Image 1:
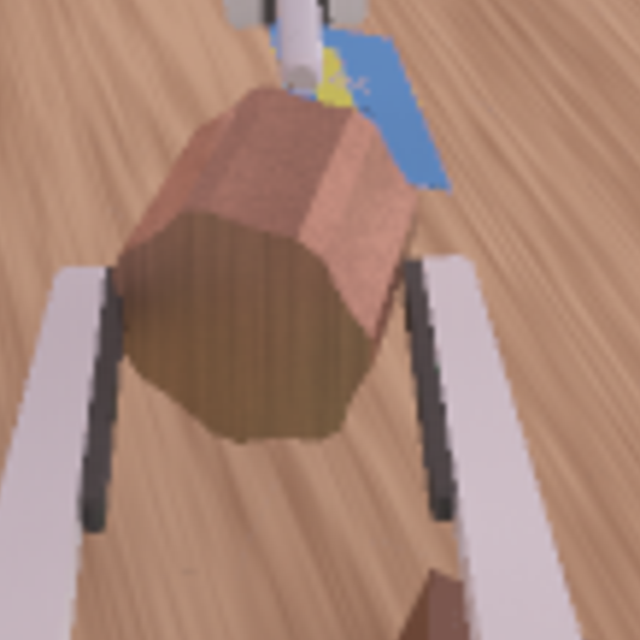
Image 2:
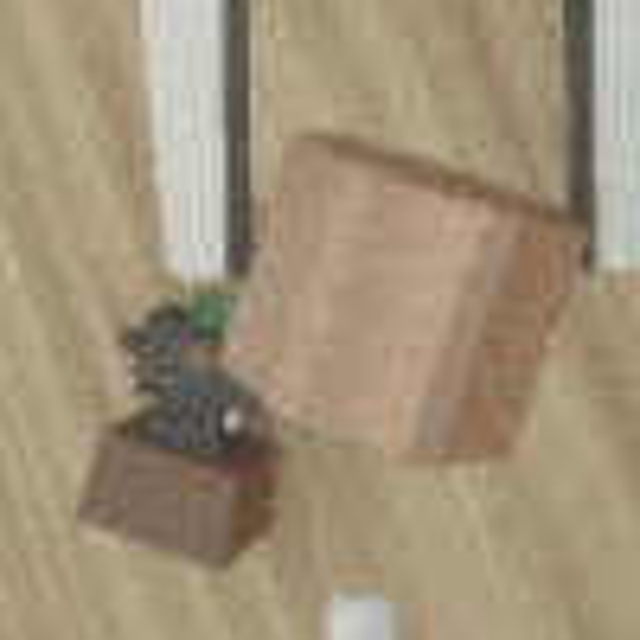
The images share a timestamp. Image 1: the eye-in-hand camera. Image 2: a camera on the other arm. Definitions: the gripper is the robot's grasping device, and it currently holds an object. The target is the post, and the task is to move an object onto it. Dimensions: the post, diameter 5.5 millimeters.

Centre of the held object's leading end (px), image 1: [301, 192]
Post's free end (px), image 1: [302, 78]
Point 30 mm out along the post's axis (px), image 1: [313, 267]
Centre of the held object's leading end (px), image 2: [365, 404]
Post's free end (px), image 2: [360, 595]
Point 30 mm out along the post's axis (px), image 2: [354, 254]
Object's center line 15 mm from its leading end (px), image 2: [418, 246]
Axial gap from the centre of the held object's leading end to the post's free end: 16 mm
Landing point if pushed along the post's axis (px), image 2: [368, 583]
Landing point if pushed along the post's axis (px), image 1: [296, 97]

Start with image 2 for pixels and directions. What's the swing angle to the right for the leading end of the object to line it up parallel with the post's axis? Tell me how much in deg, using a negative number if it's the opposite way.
19

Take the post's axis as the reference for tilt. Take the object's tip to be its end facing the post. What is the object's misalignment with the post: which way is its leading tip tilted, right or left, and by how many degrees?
Left, 19 degrees

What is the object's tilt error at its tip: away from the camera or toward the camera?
The tip is off by 4° away from the camera.

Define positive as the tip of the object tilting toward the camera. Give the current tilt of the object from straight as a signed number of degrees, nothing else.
-4

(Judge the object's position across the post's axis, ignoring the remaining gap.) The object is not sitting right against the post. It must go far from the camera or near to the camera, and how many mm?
Near to the camera, by 3 mm.

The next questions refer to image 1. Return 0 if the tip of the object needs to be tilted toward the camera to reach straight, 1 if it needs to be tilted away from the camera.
0
